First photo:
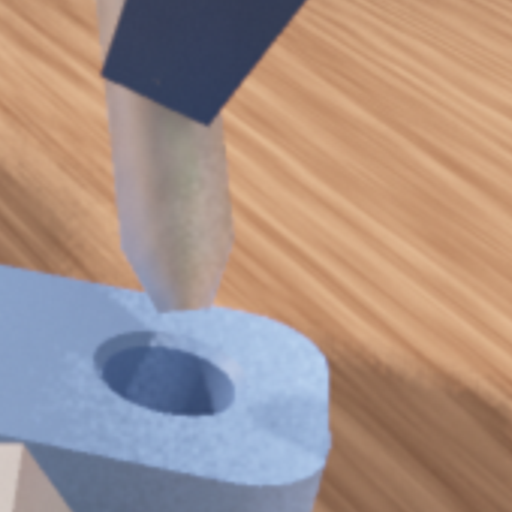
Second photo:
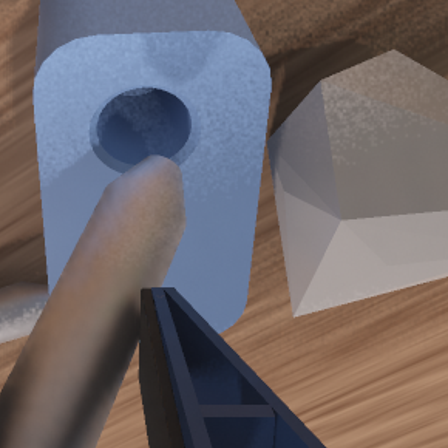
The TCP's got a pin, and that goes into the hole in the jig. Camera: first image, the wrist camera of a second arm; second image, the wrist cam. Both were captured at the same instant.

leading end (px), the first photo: (184, 310)
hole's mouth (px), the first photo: (170, 371)
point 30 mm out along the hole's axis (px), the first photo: (216, 158)
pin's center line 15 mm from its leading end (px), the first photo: (171, 189)
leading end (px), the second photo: (163, 167)
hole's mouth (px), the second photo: (144, 132)
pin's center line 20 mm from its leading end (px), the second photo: (115, 272)
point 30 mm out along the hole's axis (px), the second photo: (166, 257)
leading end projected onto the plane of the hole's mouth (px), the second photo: (156, 132)
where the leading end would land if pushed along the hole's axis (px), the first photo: (169, 379)
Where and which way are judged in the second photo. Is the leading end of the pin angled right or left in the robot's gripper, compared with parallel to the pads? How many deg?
right, 26°
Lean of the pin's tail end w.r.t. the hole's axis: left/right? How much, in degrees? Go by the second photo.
left, 30°
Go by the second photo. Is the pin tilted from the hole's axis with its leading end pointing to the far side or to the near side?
near side
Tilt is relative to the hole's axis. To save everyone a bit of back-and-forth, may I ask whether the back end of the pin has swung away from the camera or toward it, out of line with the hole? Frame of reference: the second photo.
Away
